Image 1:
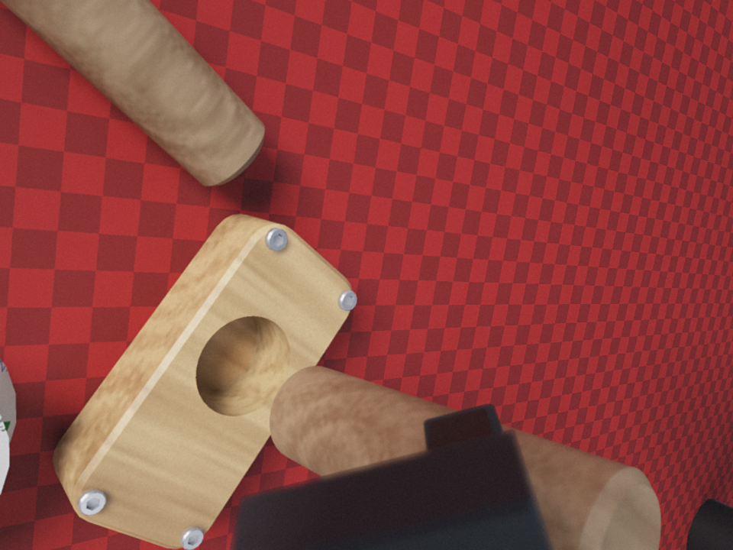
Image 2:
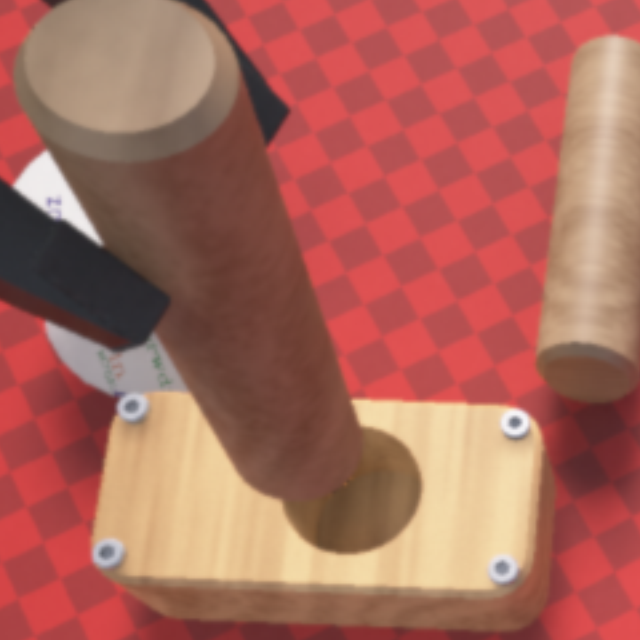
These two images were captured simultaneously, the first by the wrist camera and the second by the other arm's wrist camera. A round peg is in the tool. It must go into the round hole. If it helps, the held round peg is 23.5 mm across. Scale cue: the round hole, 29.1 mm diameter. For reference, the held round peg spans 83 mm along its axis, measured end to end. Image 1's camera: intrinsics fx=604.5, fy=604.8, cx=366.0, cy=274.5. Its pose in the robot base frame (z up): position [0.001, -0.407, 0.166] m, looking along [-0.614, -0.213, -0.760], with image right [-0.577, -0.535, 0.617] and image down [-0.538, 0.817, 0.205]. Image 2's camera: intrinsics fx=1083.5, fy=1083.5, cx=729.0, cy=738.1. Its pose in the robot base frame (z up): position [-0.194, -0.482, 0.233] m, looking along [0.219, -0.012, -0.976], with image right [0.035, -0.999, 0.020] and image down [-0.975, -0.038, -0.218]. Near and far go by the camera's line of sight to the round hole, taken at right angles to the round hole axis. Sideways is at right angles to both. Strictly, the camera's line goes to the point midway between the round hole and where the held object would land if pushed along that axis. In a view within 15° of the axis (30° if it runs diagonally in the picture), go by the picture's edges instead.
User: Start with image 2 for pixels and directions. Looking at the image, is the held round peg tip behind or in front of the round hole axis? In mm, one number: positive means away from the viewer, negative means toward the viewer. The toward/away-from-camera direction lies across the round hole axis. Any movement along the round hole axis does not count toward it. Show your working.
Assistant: Image 2: tip at [299, 448], round hole at [351, 489]
Image 1: tip at [305, 410], round hole at [245, 366]
Let g be the gap along the axis, d the offset away from image 2's camera, and s the offset to the right in image 2
s ≈ -3.5 mm
In image 2 it looks 10.8 mm out along the axis: 0.51 g + 0.86 d + 0.01 s = 10.8
In image 1 it looks 18.6 mm out along the axis: 0.56 g - 0.62 d - 0.54 s = 18.6
Solving: g = 26.4 mm, d = -3.1 mm
=> -3.1
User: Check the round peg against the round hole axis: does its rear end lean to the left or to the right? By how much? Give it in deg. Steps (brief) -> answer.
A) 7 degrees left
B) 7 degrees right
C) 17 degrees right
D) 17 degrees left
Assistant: Tip at [299, 448]
50 mm back along its center line: [214, 263]
If it were straight, that would be at [166, 275]
The difference has a component of 45.9 px to the right
At about 7.31 px/mm, that's 45.9 / 7.31 = 6.3 mm
Its rear end leans asin(6.3 / 50) = 7° that way, so its tip points to the left
=> B
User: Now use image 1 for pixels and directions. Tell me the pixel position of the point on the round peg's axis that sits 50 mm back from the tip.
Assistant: [458, 476]
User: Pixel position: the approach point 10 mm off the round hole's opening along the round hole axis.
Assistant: [263, 378]
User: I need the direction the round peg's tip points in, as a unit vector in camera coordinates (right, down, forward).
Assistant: [-0.65, -0.08, 0.76]
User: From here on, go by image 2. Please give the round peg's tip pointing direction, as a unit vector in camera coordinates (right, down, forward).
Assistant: [-0.14, 0.26, 0.95]
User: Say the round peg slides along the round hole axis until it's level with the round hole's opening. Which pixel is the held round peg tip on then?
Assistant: [345, 509]
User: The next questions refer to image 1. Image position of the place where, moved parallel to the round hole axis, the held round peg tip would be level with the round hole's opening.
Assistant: [255, 375]
